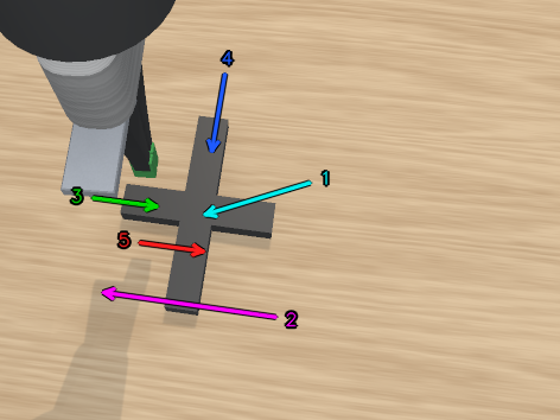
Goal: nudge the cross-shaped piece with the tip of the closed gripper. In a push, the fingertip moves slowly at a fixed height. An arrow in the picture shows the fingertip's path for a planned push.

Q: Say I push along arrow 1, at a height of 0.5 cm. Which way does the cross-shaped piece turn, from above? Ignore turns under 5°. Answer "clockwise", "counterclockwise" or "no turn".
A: clockwise
